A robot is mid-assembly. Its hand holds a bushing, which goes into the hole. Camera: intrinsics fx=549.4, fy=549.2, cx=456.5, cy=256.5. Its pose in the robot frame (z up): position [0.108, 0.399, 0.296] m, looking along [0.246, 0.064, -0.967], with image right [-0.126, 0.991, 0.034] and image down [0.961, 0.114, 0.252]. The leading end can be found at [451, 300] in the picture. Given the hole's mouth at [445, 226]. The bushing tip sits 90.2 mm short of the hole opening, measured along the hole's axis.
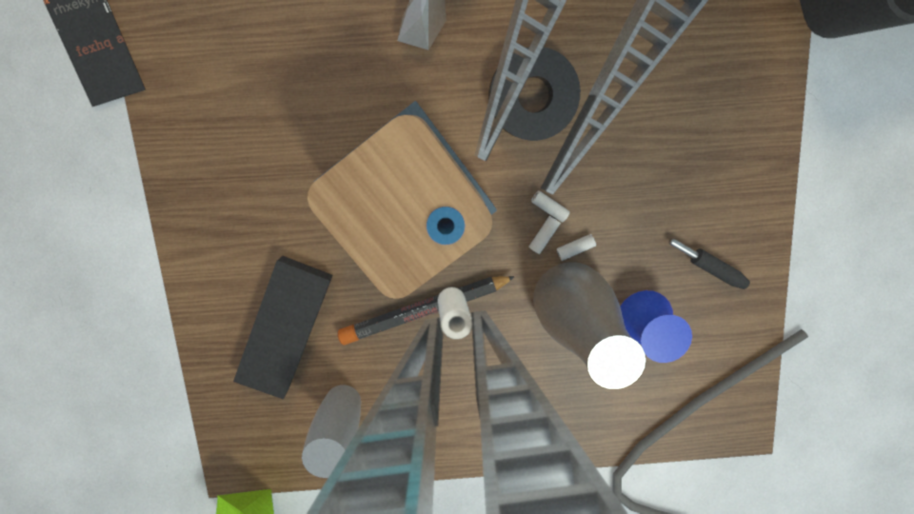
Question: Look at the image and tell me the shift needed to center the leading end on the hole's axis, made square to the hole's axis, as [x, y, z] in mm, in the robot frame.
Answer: [-1.9, -0.5, 0.0]
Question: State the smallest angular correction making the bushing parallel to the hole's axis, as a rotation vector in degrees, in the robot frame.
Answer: [2, 4, 0]
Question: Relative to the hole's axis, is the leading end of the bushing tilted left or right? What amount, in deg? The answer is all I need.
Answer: 2° left
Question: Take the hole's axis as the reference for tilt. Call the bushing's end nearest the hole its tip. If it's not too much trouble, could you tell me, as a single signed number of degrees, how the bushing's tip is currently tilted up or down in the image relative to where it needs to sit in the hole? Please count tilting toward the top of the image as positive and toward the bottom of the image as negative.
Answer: -4°
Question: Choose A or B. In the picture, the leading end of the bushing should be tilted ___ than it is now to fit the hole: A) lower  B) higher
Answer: B
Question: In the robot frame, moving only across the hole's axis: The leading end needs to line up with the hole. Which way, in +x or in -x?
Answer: -x
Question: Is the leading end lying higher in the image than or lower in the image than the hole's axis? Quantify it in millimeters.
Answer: 2.0 mm lower
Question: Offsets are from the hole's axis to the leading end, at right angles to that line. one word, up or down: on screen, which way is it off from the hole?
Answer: down
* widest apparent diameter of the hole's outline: 18 px
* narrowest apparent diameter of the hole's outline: 17 px
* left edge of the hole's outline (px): [436, 226]
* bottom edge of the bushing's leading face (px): [451, 313]
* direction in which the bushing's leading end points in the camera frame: [-0.07, -0.18, 0.98]
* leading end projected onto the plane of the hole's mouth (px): [446, 230]
